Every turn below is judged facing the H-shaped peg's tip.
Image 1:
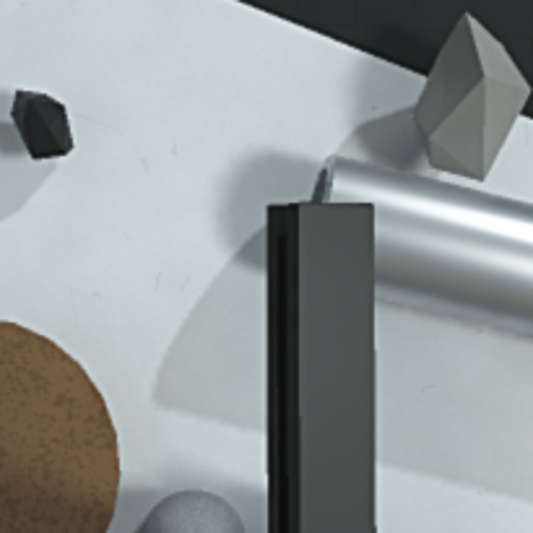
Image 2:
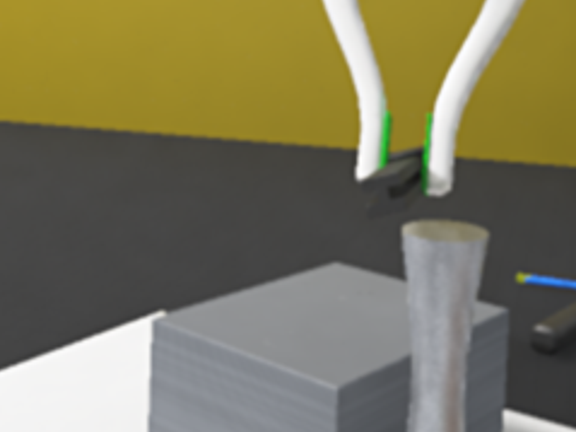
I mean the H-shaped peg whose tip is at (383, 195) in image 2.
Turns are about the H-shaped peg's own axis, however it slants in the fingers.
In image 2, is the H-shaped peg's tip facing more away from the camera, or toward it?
toward

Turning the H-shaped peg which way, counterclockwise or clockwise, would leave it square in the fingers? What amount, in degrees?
16 degrees clockwise
